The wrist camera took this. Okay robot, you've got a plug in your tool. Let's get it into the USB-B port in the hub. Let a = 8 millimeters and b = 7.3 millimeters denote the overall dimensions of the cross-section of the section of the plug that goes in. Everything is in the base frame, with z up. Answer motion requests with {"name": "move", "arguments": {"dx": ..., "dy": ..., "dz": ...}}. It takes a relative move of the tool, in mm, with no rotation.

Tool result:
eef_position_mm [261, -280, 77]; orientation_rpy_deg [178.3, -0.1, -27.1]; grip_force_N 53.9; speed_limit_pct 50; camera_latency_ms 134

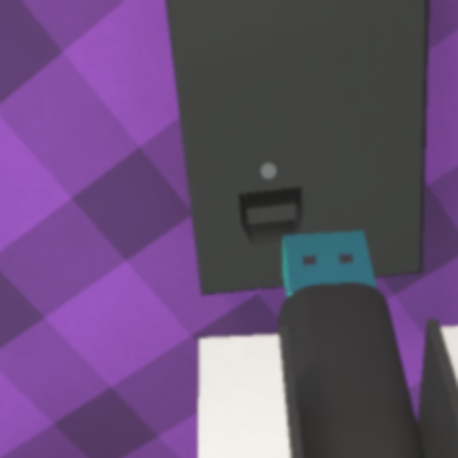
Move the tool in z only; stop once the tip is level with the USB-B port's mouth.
{"name": "move", "arguments": {"dx": 0, "dy": 0, "dz": -33}}
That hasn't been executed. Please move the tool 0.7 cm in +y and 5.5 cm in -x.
{"name": "move", "arguments": {"dx": -55, "dy": 7, "dz": 0}}
